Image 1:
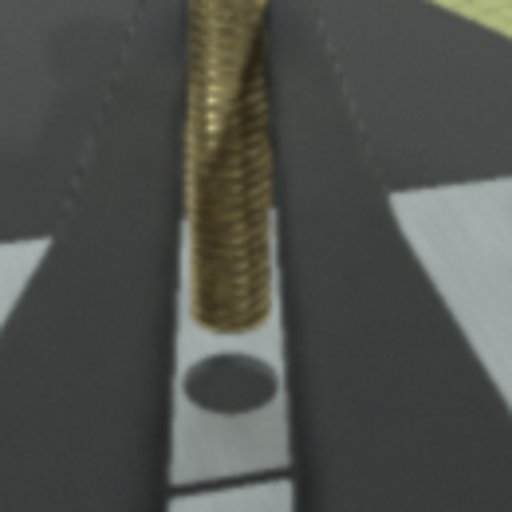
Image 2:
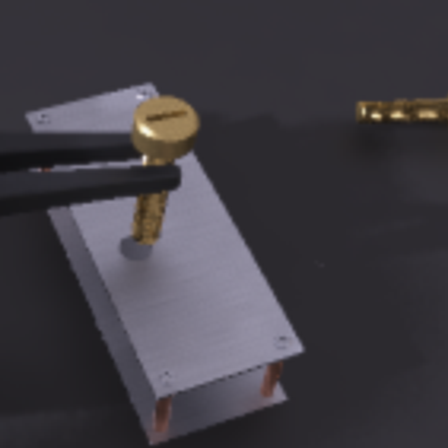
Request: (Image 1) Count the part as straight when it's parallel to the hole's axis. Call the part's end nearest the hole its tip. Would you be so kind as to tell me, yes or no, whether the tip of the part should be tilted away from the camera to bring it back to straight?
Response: Yes

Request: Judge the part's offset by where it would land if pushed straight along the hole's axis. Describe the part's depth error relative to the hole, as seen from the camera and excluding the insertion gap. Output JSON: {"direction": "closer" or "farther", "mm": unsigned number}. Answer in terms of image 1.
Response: {"direction": "farther", "mm": 3.0}

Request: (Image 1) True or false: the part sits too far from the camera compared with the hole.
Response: True

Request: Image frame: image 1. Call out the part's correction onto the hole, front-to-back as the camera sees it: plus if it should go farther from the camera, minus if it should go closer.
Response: -3.0 mm
